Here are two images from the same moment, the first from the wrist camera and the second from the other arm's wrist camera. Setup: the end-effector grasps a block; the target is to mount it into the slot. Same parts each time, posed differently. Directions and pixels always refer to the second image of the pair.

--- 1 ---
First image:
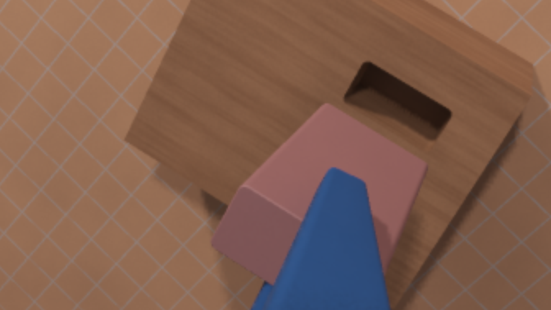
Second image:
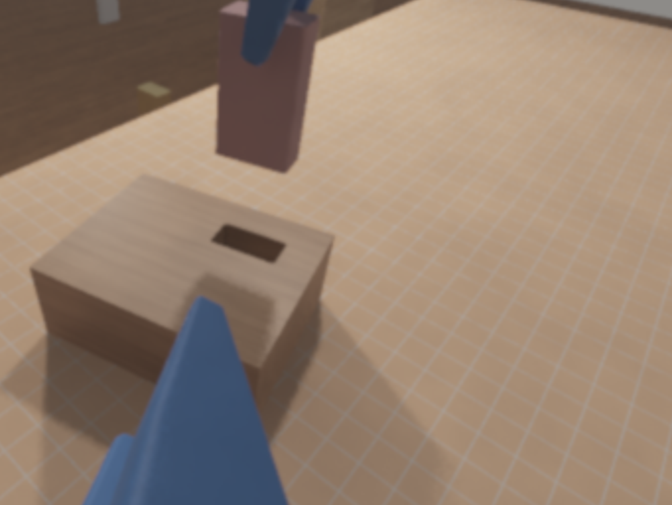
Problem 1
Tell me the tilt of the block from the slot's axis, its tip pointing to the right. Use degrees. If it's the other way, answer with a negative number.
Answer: 0
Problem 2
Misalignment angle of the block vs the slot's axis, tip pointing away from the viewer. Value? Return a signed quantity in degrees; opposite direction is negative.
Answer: 0
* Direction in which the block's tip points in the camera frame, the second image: [-0.03, 0.76, 0.65]
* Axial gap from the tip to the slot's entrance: 41.1 mm

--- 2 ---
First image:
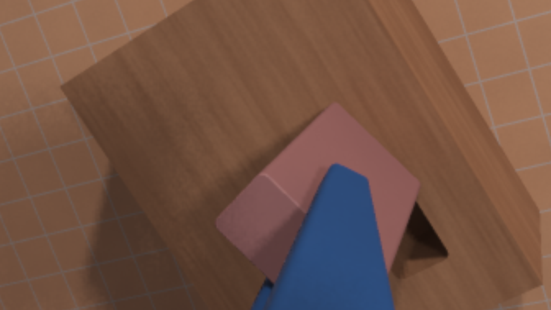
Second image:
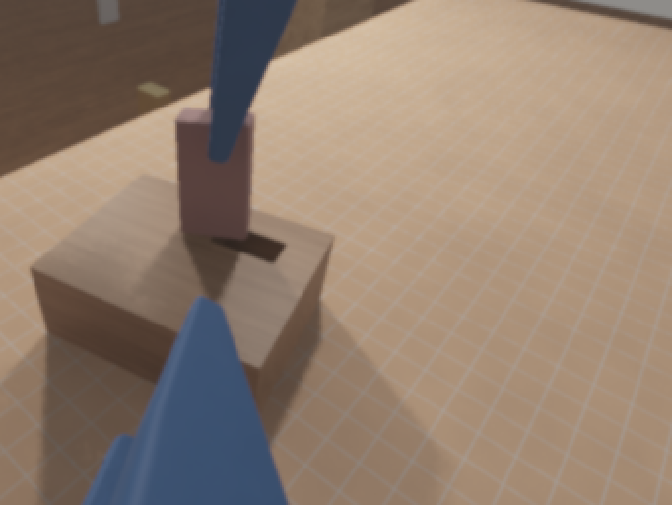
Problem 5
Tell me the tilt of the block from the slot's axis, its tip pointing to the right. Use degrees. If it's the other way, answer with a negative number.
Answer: 2
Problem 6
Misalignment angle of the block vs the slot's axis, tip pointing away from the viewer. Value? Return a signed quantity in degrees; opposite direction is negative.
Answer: -4
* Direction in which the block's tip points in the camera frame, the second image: [0.00, 0.80, 0.60]
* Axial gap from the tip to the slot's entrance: 1.1 mm

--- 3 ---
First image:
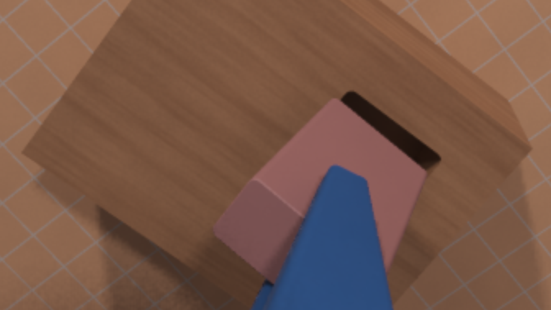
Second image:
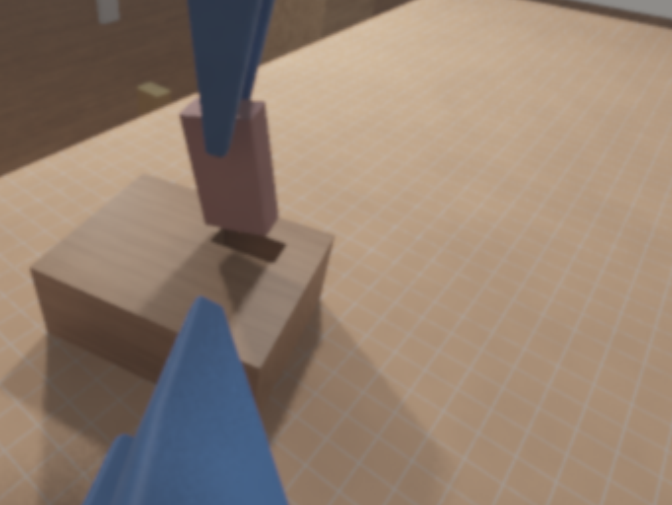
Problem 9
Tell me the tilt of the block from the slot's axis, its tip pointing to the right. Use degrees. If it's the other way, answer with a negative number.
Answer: 12
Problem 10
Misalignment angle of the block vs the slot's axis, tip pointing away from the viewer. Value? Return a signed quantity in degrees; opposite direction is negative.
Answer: 1
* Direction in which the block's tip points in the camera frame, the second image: [0.17, 0.75, 0.64]
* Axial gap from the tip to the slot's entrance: 10.6 mm
